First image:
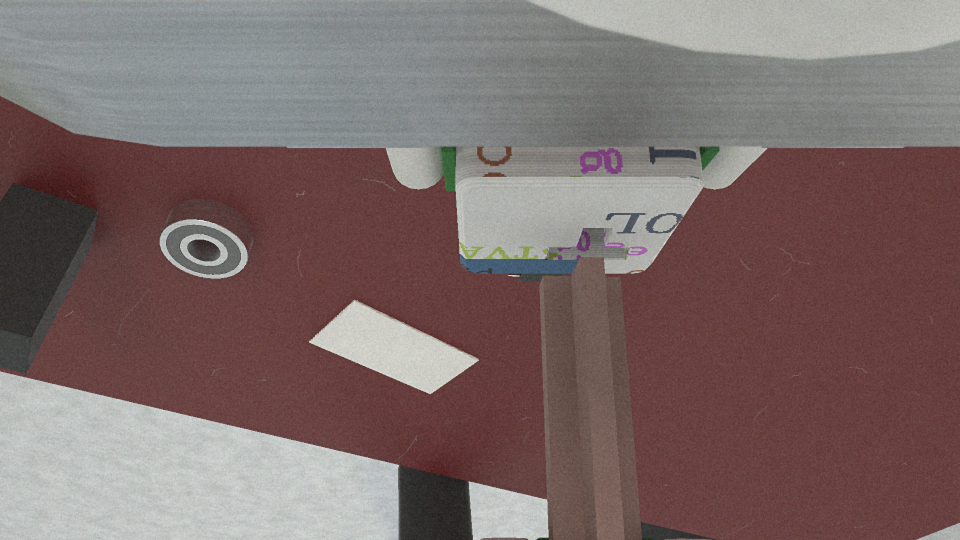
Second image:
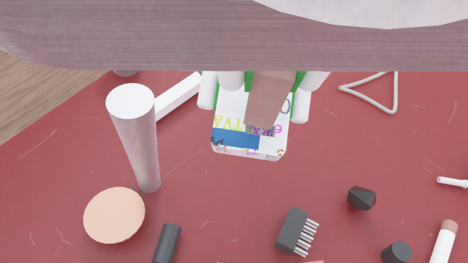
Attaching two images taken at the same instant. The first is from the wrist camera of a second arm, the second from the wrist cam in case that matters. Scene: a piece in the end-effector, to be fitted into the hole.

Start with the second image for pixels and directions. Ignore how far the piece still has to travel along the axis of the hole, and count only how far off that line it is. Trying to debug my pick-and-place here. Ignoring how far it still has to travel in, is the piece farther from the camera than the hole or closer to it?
Farther
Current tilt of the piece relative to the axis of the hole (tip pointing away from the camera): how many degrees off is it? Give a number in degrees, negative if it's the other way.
-1
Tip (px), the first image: (584, 272)
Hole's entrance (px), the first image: (591, 244)
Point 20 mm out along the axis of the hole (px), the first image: (597, 345)
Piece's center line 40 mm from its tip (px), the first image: (597, 495)
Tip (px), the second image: (259, 113)
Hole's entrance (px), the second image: (261, 120)
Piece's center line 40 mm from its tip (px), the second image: (269, 82)
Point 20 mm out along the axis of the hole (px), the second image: (266, 109)
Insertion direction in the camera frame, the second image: [-0.02, 0.24, 0.97]
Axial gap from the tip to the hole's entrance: 6 mm
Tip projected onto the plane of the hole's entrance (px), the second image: (258, 116)
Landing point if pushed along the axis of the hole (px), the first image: (582, 241)
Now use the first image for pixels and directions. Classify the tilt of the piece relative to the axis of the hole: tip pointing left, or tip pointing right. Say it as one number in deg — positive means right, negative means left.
0
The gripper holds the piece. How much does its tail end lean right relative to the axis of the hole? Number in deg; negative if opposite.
0
